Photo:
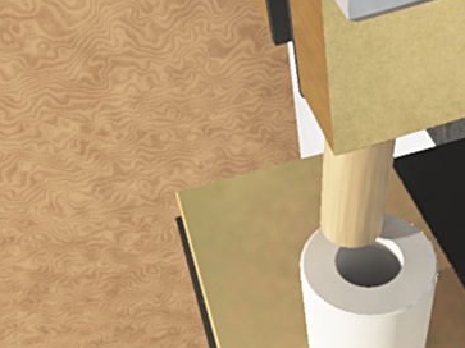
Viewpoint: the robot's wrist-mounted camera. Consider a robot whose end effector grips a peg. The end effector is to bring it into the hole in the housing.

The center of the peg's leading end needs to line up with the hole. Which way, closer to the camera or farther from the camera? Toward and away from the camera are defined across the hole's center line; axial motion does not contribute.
closer
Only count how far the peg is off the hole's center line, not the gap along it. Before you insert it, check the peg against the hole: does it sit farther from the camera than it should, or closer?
Farther
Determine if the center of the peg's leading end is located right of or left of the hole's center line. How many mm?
3.1 mm left
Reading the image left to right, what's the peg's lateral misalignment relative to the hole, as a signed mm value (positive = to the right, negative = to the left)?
-3.1 mm
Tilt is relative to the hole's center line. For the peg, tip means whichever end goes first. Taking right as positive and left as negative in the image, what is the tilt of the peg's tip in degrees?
-4°
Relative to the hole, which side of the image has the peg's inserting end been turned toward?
Left
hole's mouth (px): (368, 260)
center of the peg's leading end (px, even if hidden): (350, 229)
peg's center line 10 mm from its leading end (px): (355, 187)
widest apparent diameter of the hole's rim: 68 px
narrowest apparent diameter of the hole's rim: 53 px
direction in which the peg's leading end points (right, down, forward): [0.00, 0.59, 0.81]
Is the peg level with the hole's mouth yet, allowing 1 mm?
yes
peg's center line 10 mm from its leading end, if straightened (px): (350, 188)
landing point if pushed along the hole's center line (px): (350, 231)
